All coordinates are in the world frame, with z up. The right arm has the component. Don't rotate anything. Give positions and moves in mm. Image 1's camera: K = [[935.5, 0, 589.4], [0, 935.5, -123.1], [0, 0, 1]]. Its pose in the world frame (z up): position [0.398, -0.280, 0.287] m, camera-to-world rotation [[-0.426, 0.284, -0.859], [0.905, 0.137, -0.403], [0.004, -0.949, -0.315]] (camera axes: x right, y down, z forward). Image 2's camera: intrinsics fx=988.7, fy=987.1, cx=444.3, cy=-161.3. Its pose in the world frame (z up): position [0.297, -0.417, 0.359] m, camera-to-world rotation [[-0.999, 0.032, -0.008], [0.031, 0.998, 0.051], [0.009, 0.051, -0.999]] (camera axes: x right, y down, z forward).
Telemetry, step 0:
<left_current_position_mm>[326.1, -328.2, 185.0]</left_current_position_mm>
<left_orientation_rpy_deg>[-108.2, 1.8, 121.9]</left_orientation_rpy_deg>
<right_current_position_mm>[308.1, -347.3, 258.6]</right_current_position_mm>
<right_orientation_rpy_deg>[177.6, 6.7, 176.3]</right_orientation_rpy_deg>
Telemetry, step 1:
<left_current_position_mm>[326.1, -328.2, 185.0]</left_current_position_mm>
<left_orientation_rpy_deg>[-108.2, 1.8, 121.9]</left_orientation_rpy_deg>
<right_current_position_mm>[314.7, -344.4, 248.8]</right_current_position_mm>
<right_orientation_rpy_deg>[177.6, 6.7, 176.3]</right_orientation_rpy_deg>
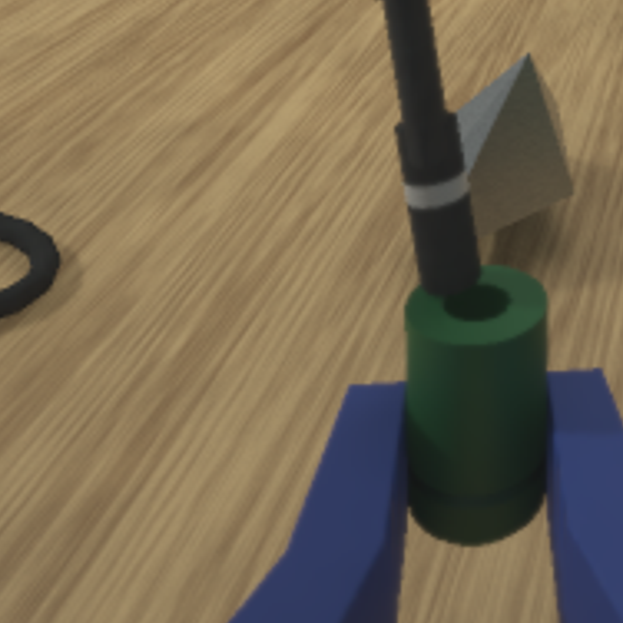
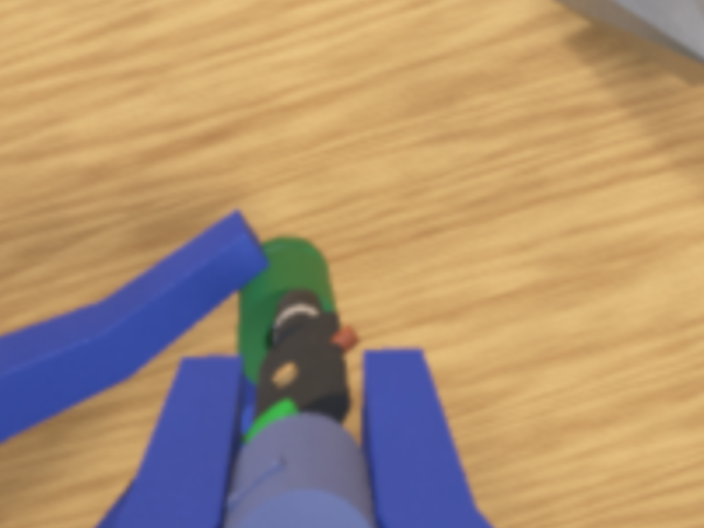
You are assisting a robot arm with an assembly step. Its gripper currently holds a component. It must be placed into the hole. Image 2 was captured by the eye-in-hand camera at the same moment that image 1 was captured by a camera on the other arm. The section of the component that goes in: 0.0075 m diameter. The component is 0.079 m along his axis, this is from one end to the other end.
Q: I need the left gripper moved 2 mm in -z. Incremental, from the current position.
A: [0.0, 0.0, -2.0]

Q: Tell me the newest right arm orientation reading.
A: [177.6, 6.7, 176.3]
